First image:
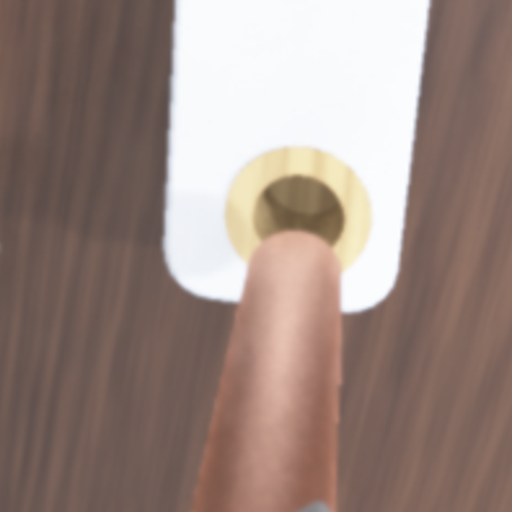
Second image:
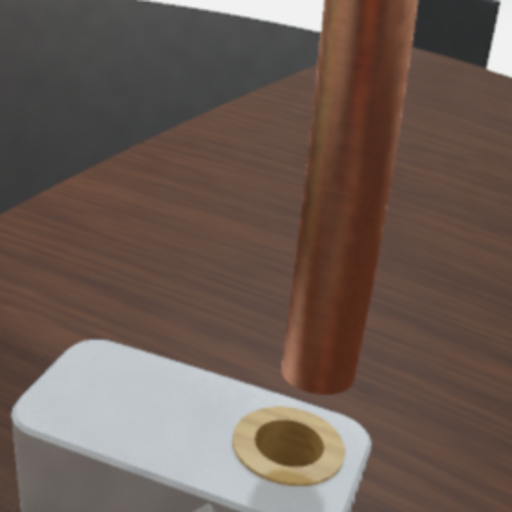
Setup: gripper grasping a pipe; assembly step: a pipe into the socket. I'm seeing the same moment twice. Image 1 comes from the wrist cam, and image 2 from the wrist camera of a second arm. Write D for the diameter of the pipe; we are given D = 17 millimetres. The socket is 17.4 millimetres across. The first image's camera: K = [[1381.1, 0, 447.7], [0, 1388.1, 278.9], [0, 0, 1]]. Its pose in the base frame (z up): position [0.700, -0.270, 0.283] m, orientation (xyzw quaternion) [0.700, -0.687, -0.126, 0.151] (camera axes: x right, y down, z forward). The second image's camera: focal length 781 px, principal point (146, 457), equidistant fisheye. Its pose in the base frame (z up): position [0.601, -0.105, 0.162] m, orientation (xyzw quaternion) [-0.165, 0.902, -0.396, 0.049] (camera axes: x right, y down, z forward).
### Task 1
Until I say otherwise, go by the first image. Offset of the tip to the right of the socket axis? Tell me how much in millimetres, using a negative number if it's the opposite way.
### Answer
1.3
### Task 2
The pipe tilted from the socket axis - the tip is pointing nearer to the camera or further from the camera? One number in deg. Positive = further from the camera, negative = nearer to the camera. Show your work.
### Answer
If it were straight, the pipe would be seen about 23° from end-on
It's seen about 20° from end-on
Its tail end leans 23 - 20 = 3° nearer to the camera, so its tip points further from the camera
=> 3
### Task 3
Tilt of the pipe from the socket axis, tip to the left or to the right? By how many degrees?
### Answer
1° left
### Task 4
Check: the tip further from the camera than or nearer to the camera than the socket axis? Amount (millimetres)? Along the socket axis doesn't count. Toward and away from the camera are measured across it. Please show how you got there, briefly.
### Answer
The first image: tip at (294, 277), socket at (298, 218)
The second image: tip at (317, 372), socket at (289, 442)
Let g be the gap along the axis, d the offset away from the first image's camera, and s the offset to the right in the first image
s ≈ 1.3 mm
In the first image it looks 10.2 mm out along the axis: 0.35 g + 0.94 d - 0.01 s = 10.2
In the second image it looks 16.9 mm out along the axis: 0.76 g - 0.17 d + 0.63 s = 16.9
Solving: g = 21.8 mm, d = 2.8 mm
=> 2.8 mm further
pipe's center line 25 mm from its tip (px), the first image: (287, 332)
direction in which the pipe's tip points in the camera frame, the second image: [-0.02, 0.76, 0.65]
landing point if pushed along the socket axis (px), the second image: (301, 444)
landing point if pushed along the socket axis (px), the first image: (302, 233)
